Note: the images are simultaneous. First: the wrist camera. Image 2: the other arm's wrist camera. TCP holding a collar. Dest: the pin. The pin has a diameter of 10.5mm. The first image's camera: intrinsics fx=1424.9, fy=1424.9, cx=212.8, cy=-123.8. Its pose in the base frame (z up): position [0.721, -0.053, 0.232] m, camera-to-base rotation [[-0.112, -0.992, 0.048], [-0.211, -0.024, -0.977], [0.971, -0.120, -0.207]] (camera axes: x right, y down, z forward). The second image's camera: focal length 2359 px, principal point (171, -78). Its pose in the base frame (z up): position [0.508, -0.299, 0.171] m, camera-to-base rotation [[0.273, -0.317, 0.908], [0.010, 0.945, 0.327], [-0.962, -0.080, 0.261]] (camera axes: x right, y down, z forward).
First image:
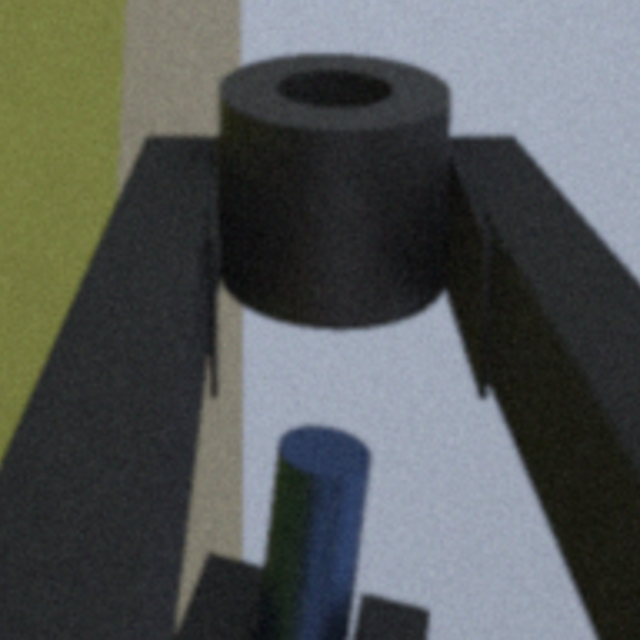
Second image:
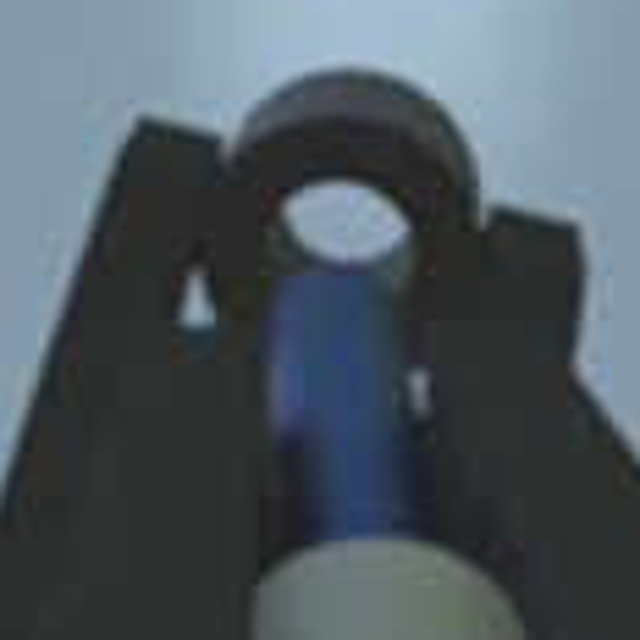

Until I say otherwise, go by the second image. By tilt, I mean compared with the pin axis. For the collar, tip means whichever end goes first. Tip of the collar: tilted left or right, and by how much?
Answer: Left by 5°
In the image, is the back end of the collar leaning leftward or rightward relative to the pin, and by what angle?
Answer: Rightward, 5°
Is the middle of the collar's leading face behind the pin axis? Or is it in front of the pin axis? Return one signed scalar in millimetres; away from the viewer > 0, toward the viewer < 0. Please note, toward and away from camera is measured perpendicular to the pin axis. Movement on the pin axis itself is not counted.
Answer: 1.6
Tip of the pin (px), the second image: (332, 329)
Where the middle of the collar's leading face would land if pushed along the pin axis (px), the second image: (351, 347)
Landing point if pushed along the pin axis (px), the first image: (310, 453)
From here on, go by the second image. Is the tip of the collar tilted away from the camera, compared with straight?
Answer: No
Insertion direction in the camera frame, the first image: [-0.10, 0.98, 0.14]
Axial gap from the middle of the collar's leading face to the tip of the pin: 20.7 mm
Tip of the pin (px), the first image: (324, 450)
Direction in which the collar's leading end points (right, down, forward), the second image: [-0.12, 0.13, -0.98]
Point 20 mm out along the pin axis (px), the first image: (346, 279)
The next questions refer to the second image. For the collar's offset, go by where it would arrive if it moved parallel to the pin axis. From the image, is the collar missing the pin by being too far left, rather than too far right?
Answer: No
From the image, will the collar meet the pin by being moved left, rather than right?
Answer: Yes
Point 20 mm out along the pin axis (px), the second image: (322, 242)
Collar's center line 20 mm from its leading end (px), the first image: (334, 99)
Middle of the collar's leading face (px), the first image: (331, 276)
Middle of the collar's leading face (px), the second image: (338, 256)
